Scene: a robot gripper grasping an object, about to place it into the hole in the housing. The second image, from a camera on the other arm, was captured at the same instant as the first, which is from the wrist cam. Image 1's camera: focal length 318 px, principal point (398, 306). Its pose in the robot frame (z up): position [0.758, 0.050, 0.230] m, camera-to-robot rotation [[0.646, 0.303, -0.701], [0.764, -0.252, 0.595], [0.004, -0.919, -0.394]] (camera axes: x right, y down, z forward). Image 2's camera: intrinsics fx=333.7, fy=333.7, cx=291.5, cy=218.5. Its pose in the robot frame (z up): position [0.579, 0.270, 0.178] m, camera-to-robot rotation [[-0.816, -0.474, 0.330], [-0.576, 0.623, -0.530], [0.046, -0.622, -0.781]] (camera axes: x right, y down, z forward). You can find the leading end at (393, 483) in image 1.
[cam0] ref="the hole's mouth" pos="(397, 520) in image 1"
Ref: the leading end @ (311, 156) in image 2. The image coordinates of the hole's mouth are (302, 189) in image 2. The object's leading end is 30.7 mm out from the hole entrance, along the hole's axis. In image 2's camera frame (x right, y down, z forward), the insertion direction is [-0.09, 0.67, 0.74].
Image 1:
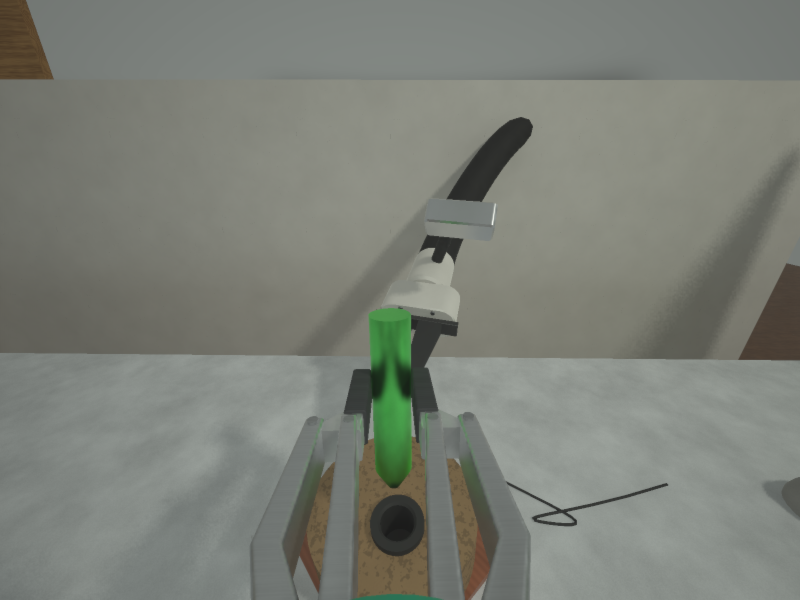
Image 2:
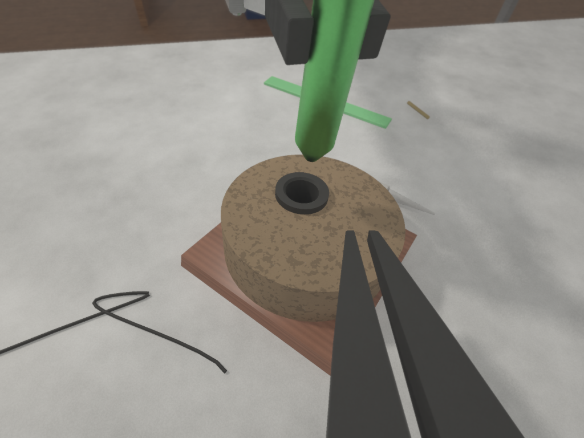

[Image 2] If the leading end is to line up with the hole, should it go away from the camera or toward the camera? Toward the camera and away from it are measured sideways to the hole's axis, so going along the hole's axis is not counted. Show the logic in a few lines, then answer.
Image 2: leading end at (311, 156), hole at (302, 189)
Image 1: leading end at (393, 483), hole at (397, 520)
Let g be the gap along the axis, d the offset away from image 2's camera, and s the offset to the right in image 2
s ≈ 2.2 mm
In image 2 it looks 19.6 mm out along the axis: 0.74 g + 0.67 d = 19.6
In image 1 it looks 19.7 mm out along the axis: 0.5 g - 0.76 d + 0.41 s = 19.7
Solving: g = 30.6 mm, d = -4.6 mm
Answer: Away
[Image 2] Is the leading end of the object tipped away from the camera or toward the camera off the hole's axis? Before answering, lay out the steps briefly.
If it were straight, the object would be seen about 53° from end-on
It's seen about 44° from end-on
Its rear end leans 53 - 44 = 9° toward the camera, so its leading end points away from the camera
Answer: Away
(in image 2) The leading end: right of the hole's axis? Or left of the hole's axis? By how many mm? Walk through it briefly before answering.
Leading end at (311, 156), hole at (302, 189)
Gap along the axis ≈ 30.7 mm
Pushed straight in, it lands at (305, 194)
Its miss has a component of 3.4 px right
Scale that way ≈ 1.53 px/mm
Offset = 3.4 / 1.53 = 2.2 mm
Answer: 2.2 mm right
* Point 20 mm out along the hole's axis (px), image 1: (395, 501)
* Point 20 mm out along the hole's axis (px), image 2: (306, 165)
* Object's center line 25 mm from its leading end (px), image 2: (318, 123)
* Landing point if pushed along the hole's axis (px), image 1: (396, 512)
